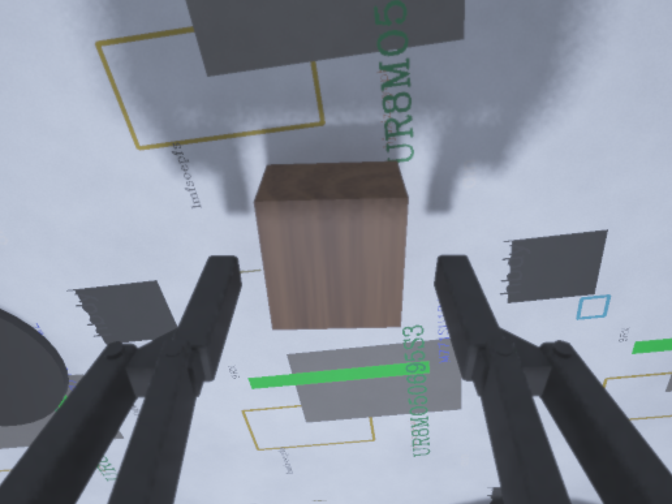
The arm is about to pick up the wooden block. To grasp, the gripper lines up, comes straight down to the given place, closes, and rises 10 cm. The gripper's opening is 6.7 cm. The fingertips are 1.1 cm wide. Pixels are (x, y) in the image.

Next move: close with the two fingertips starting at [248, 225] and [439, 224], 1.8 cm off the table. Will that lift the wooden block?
Yes.
